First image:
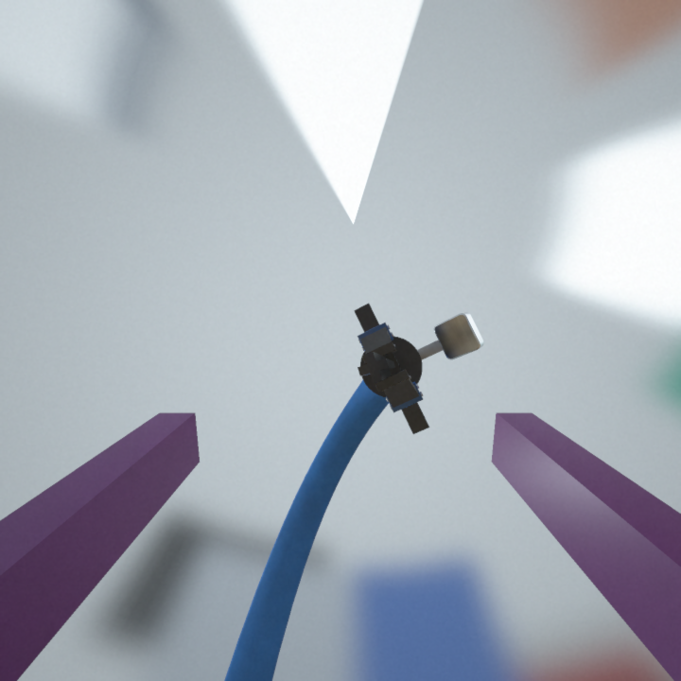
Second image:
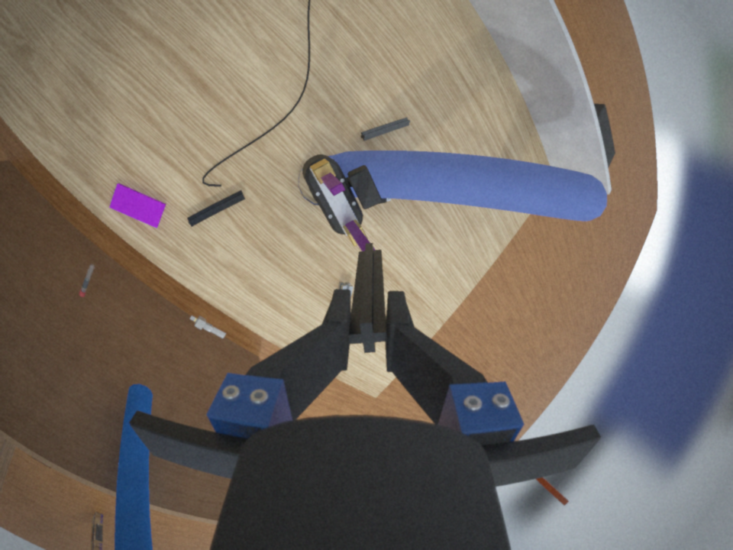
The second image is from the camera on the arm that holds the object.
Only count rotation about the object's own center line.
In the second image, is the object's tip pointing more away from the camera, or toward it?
Away
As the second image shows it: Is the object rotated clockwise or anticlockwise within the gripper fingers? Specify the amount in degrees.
Anticlockwise, 8 degrees
